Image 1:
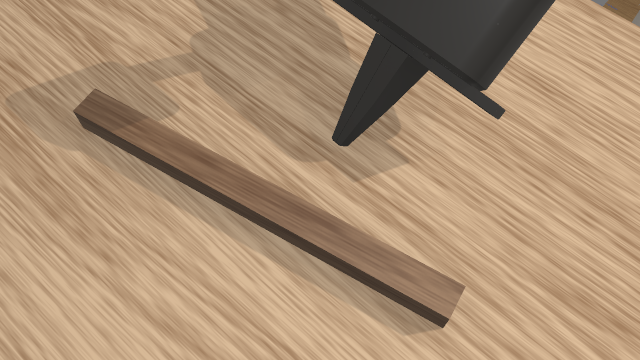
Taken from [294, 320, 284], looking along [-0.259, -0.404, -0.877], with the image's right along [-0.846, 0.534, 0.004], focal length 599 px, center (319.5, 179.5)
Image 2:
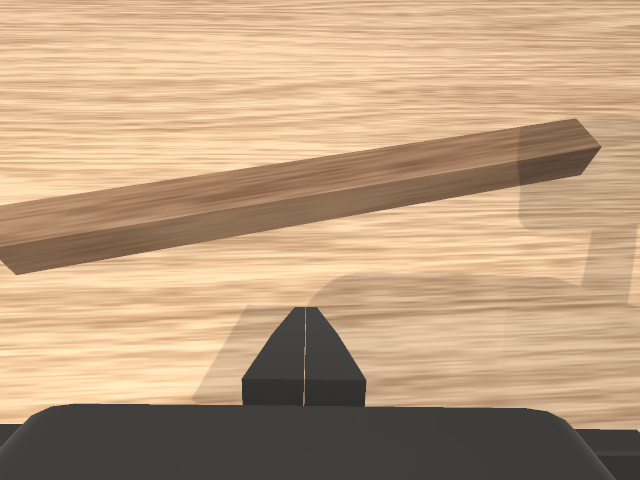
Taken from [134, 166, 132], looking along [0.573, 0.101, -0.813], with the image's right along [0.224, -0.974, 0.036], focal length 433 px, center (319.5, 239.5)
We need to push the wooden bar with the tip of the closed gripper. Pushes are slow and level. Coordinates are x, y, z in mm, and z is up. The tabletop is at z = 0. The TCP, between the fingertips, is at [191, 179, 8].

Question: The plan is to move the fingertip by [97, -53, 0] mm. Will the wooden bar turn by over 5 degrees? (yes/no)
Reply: yes
